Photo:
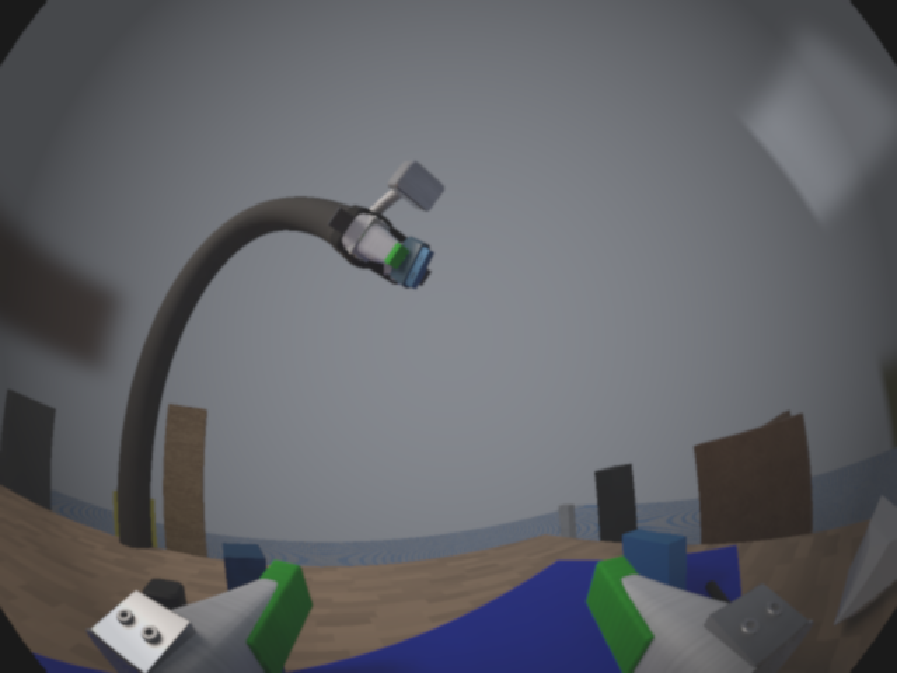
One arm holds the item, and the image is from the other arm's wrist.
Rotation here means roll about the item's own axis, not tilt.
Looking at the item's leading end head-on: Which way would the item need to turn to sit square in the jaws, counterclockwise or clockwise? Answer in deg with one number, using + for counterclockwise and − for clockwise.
-10
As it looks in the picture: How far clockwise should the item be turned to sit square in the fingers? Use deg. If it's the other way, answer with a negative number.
10
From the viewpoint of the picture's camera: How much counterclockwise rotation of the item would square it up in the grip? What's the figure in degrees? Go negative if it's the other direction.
-10
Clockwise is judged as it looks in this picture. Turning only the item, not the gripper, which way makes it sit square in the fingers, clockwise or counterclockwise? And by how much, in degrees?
10 deg clockwise
